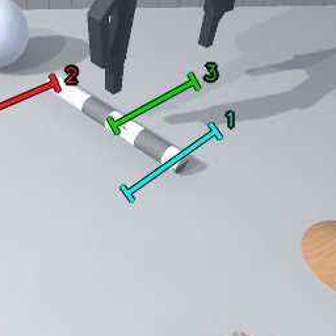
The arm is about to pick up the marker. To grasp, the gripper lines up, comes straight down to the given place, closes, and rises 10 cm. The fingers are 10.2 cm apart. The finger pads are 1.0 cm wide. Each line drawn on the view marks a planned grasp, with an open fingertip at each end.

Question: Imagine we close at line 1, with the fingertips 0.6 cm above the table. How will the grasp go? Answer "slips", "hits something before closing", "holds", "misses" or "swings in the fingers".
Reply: holds
